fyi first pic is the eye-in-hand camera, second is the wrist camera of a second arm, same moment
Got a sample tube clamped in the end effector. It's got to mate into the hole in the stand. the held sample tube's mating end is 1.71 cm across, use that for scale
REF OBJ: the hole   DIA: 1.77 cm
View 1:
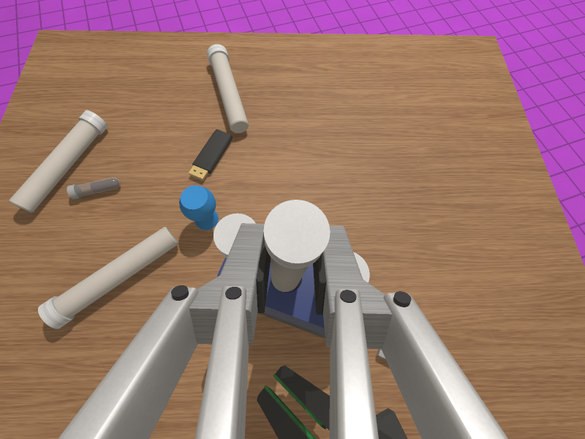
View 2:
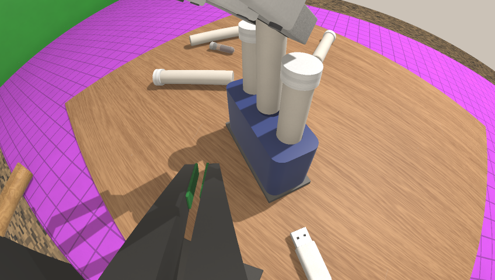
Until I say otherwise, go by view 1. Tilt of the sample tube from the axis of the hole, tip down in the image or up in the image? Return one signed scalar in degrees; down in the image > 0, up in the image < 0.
-3

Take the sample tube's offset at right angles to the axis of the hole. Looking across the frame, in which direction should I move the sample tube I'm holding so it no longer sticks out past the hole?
To the right.

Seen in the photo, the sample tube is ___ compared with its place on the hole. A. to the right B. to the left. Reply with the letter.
B

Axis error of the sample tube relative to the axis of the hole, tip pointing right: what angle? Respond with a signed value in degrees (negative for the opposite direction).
-1
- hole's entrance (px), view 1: [287, 278]
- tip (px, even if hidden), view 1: [285, 277]
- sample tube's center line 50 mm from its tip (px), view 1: [289, 261]
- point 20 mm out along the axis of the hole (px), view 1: [288, 270]
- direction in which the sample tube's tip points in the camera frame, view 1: [-0.05, 0.32, 0.95]
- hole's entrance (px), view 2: [270, 108]
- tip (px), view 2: [268, 106]
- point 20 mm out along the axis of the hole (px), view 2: [271, 86]
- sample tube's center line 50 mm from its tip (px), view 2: [271, 46]
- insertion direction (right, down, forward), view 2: [0.01, 0.61, 0.79]
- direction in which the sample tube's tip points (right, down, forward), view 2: [0.04, 0.57, 0.82]
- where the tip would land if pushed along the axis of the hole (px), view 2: [268, 107]
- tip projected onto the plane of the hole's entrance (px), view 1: [285, 278]
